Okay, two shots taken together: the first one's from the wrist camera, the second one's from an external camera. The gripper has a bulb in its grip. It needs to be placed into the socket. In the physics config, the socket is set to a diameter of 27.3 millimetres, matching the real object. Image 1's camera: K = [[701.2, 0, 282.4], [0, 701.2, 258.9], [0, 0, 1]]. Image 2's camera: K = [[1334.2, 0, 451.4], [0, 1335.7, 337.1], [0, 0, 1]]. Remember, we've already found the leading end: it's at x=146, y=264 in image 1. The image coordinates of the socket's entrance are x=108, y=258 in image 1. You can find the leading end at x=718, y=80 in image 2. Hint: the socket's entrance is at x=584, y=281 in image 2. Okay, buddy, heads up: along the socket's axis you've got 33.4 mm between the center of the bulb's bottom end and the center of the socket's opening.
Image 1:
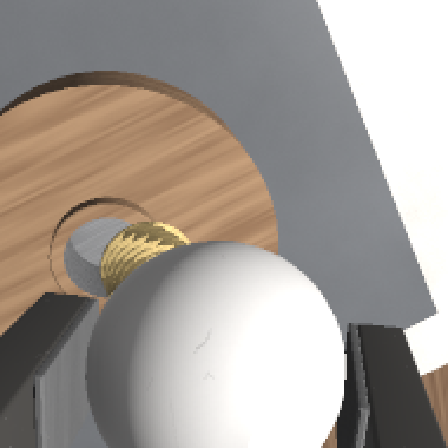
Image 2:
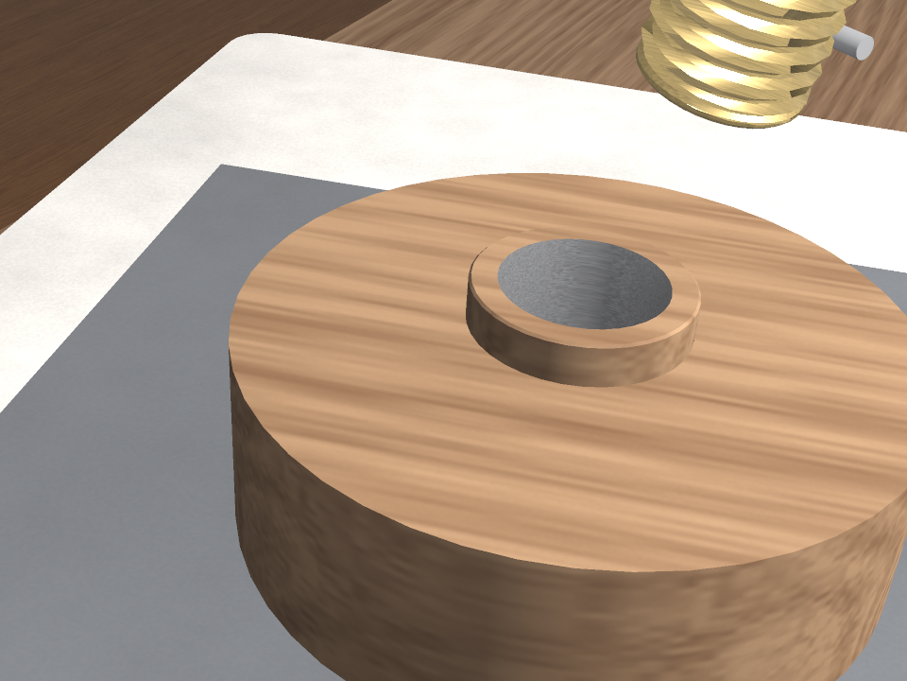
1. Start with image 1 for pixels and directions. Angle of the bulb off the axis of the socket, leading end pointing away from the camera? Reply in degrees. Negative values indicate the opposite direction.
0
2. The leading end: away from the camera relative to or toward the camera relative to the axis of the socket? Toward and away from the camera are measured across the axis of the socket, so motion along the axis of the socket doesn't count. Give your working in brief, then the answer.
Image 1: leading end at x=146, y=264, socket at x=108, y=258
Image 2: leading end at x=718, y=80, socket at x=584, y=281
Let g be the gap along the axis, d the offset away from image 1's camera, and s the offset to the right in image 1
s ≈ 10.7 mm
In image 1 it looks 1.0 mm out along the axis: 0.37 g + 0.93 d - 0.06 s = 1.0
In image 2 it looks 30.8 mm out along the axis: 0.86 g - 0.42 d - 0.27 s = 30.8
Solving: g = 33.5 mm, d = -11.6 mm
Final answer: toward
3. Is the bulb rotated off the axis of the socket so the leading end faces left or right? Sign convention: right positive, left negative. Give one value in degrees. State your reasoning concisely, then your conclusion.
Leading end at x=146, y=264
50 mm back along its center line: x=206, y=351
If it were straight, that would be at x=153, y=354
The difference has a component of 53.3 px right
At about 4.84 px/mm, that's 53.3 / 4.84 = 11.0 mm
Its tail end leans asin(11.0 / 50) = 13° that way, so its leading end points left
Final answer: -13
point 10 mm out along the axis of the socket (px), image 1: x=108, y=270
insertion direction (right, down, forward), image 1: [-0.21, -0.37, 0.91]
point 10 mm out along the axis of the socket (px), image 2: x=592, y=224
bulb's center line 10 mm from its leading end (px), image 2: x=743, y=19
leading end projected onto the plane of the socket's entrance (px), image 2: x=682, y=281
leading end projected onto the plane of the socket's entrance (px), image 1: x=142, y=224
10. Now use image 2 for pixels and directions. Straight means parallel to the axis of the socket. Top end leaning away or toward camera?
toward
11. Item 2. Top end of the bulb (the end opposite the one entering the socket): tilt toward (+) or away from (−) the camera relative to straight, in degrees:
7°
